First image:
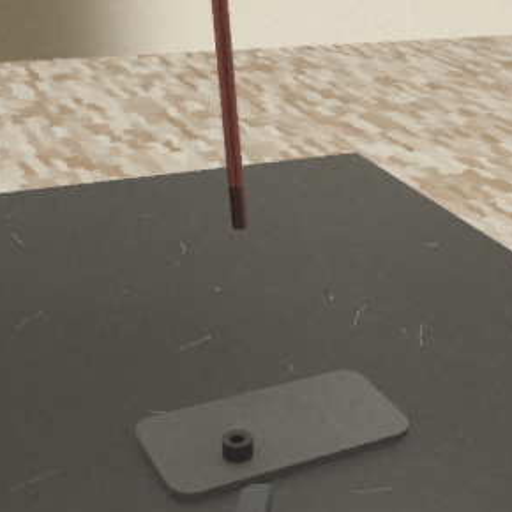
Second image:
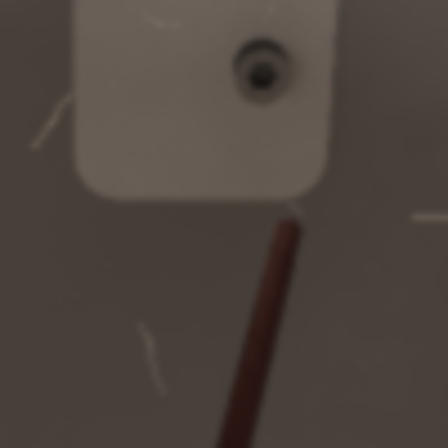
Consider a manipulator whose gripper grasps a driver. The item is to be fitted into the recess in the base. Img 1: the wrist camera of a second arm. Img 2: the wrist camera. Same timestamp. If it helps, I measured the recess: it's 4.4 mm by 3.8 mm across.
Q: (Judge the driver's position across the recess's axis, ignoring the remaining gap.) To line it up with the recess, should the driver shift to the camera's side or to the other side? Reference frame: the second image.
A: the other side
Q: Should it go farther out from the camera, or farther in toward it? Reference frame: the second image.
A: Farther out from the camera, 3.1 mm.
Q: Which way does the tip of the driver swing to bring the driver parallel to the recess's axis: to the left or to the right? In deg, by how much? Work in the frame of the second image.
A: left, 9 deg
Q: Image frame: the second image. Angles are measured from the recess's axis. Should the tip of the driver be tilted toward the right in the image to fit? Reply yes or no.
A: no
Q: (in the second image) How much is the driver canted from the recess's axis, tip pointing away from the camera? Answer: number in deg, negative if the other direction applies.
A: 3
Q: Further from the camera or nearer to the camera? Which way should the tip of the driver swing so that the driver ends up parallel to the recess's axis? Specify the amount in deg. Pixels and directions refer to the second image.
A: nearer, 3 deg
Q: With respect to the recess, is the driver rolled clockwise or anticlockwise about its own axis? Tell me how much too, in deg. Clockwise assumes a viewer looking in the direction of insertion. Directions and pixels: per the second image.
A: Hard to tell from this view: probably between 20 deg clockwise and 24 deg anticlockwise. A closer look or another angle would help.
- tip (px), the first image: [240, 228]
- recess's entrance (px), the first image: [237, 438]
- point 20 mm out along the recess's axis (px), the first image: [234, 376]
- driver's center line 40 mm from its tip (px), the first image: [223, 46]
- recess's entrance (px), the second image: [262, 77]
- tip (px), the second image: [288, 229]
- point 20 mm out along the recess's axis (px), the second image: [270, 129]
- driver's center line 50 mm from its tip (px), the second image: [239, 425]
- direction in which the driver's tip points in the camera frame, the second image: [0.19, -0.59, 0.79]
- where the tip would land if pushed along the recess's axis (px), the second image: [262, 57]
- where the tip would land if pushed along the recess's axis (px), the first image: [247, 435]
